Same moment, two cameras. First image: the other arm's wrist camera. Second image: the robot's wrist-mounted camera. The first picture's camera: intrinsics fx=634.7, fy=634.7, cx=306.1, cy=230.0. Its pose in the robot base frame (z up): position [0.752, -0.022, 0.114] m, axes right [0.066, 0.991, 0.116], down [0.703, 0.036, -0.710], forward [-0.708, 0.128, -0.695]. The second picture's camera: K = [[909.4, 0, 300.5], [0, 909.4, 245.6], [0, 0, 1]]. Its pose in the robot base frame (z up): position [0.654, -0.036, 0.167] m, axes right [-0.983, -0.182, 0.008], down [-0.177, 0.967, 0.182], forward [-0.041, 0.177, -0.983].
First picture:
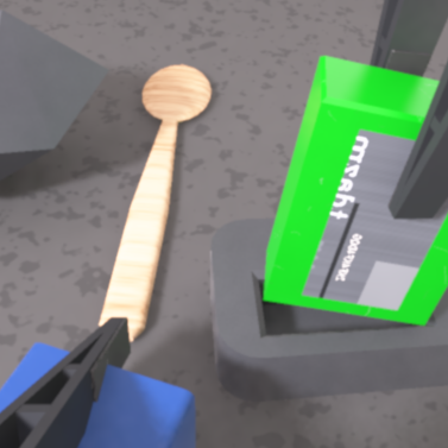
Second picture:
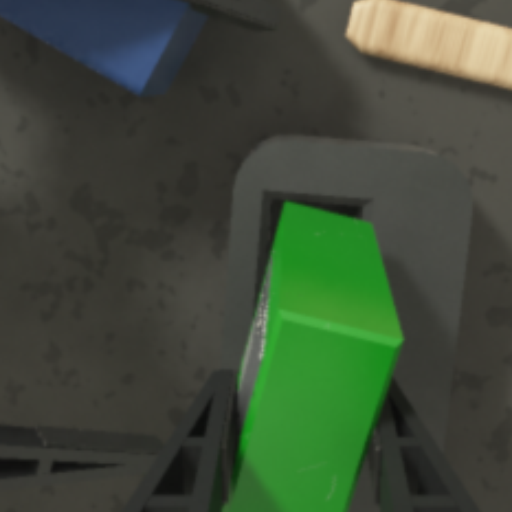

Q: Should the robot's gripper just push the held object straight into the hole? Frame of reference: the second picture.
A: Not yet. Swing the held object's back end 6.8° up in the image, pivoting on its leading end. Twist it 9.9° counterclockwise, as seen from its back end. Move the held object 1.6 mm right and 1.2 mm down in the image. Then push it straight in.

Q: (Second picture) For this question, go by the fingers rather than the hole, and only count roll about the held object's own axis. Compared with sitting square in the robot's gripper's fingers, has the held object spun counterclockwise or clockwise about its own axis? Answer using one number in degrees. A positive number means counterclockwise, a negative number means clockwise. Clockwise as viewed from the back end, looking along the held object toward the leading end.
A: -14.8
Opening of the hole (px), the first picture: (342, 297)
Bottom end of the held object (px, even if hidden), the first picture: (343, 289)
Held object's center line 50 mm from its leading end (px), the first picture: (407, 135)
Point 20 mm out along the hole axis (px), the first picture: (355, 246)
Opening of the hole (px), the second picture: (308, 306)
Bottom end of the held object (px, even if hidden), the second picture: (301, 308)
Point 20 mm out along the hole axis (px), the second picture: (310, 333)
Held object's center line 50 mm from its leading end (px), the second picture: (301, 427)
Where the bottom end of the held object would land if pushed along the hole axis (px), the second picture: (300, 301)
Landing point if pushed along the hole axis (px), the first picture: (340, 302)

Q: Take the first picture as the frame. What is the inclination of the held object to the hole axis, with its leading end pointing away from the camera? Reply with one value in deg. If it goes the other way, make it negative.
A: -2.7
